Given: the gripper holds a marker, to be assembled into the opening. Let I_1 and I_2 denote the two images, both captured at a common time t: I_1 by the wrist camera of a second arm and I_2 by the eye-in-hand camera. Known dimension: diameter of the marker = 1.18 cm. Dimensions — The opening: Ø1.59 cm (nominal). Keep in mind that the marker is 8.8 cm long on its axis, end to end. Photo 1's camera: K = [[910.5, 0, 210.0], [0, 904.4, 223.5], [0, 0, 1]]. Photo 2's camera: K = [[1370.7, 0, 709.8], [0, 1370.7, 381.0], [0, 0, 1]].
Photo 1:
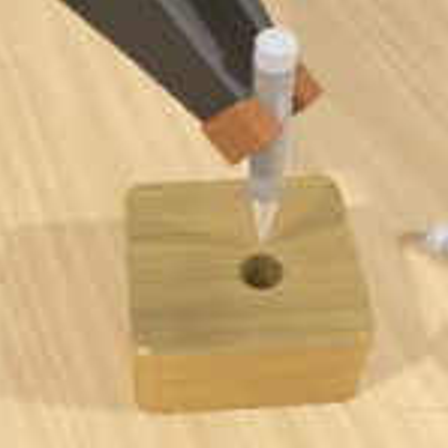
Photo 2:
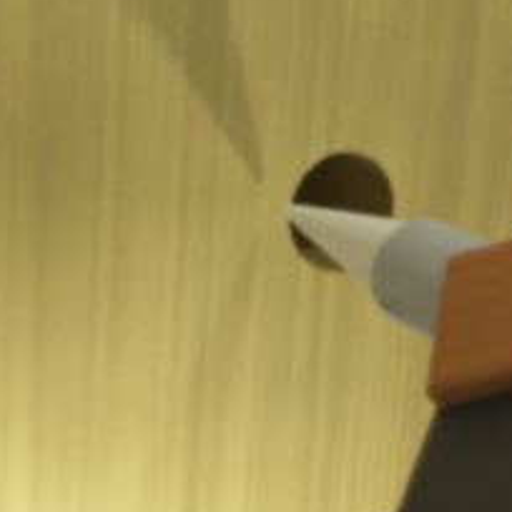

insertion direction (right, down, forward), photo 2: [-0.74, -0.30, 0.60]
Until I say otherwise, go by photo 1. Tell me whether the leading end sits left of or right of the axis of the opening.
left
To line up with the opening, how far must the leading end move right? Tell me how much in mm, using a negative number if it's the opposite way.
1
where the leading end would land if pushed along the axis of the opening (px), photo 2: (270, 202)
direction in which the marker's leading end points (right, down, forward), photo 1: [0.00, 0.66, 0.75]
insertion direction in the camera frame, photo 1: [-0.03, 0.65, 0.76]
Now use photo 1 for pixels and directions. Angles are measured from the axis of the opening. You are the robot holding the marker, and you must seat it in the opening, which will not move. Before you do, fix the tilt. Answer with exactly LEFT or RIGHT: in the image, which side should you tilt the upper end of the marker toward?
RIGHT
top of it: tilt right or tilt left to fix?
right
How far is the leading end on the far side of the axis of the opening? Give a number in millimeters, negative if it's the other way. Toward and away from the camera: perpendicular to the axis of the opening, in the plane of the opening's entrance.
11
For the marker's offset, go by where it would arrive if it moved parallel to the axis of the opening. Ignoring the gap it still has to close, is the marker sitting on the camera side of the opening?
No
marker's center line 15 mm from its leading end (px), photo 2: (357, 242)
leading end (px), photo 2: (285, 209)
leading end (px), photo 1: (262, 241)
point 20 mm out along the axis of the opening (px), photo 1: (266, 234)
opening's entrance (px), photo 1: (261, 271)
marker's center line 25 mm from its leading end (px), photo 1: (265, 193)
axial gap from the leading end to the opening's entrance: 3 mm
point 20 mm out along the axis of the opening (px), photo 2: (441, 250)
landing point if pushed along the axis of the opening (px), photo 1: (261, 247)
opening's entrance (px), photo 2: (343, 212)
